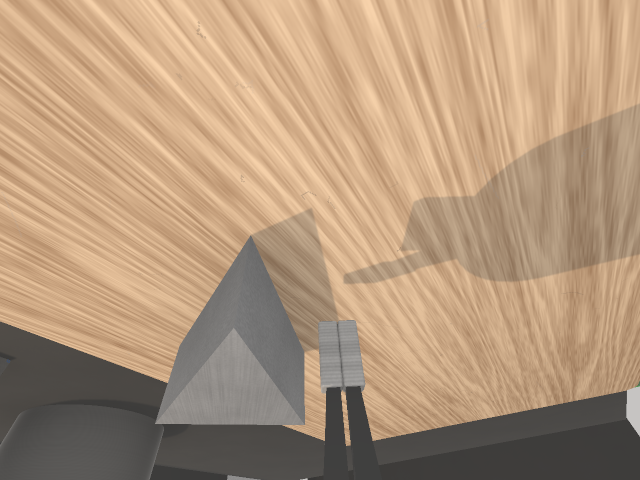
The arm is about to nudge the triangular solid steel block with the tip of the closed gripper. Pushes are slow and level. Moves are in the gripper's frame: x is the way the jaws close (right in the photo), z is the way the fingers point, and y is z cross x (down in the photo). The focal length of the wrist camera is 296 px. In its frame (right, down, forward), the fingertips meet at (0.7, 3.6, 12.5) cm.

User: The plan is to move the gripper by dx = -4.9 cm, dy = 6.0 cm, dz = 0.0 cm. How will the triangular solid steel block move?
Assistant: It slides, and turns clockwise by about 35° (seen from above).
